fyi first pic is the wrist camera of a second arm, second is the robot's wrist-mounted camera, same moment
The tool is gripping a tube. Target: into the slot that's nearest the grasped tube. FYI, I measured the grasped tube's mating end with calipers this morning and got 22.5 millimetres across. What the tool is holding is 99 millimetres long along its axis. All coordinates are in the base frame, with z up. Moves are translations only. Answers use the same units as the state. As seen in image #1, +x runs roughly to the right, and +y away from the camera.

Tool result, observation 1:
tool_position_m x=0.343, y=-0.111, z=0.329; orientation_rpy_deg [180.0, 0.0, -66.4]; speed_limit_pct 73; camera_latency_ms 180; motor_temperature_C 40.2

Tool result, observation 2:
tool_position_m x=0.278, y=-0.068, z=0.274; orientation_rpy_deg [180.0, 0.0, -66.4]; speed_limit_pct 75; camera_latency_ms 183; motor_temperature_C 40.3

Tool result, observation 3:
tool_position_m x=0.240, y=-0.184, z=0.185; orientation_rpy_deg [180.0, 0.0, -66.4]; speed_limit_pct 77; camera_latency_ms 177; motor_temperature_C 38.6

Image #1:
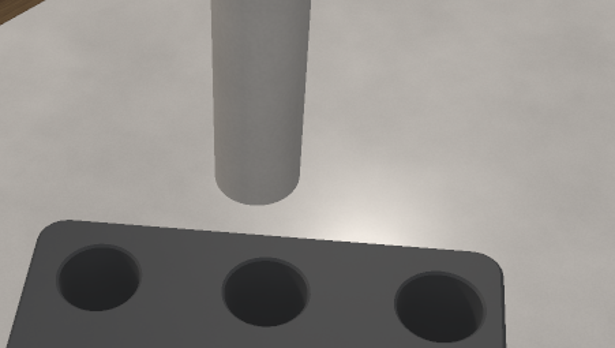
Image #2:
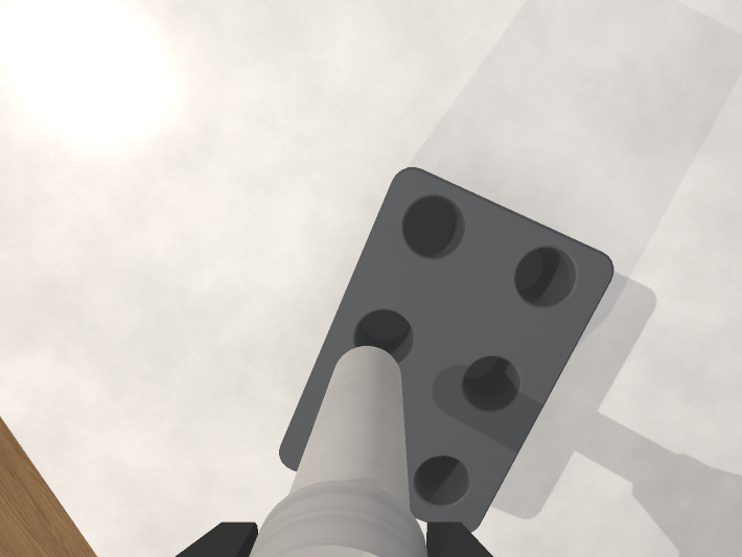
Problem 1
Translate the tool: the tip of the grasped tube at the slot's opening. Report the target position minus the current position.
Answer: x=0.004, y=-0.004, z=-0.044
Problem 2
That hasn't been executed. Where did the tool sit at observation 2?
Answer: x=0.278, y=-0.068, z=0.274
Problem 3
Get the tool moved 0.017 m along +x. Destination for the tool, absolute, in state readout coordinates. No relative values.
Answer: x=0.257, y=-0.184, z=0.185
